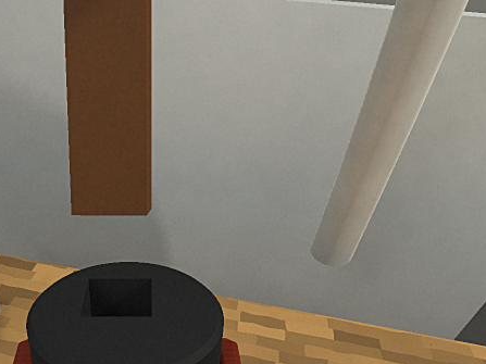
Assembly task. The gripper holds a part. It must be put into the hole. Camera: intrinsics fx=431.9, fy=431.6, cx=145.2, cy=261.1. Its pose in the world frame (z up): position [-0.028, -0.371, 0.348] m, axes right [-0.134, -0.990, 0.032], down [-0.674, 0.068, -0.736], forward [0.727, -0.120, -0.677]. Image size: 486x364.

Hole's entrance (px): (118, 296)
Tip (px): (114, 211)
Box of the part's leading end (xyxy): [71, 208, 151, 215]
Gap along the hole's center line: 22.4 mm
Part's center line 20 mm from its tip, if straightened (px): (110, 101)
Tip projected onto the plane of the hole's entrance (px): (118, 308)

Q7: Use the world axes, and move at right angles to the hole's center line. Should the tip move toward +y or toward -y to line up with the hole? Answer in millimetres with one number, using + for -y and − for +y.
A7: 0.4

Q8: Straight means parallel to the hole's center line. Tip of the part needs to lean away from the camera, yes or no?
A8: Yes

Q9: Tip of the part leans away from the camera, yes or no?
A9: No

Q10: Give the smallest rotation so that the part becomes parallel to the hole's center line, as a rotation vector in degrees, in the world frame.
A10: [-2, -17, 1]

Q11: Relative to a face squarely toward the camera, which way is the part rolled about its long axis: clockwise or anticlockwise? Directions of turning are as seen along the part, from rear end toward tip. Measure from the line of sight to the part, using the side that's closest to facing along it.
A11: Clockwise

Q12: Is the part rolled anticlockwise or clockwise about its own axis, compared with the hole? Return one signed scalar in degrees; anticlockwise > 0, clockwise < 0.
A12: -4

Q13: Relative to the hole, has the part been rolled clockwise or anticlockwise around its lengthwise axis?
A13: Clockwise

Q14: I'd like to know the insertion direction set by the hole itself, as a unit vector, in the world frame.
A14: [-0.23, 0.00, -0.97]

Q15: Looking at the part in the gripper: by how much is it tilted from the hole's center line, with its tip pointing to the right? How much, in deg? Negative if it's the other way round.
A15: -1

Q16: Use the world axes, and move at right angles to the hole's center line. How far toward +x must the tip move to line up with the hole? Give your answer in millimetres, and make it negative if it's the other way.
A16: 4.4

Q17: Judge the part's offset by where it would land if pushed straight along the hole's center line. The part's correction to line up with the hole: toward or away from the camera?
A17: Away

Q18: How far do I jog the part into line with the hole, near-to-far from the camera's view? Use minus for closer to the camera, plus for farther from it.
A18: +4.6 mm
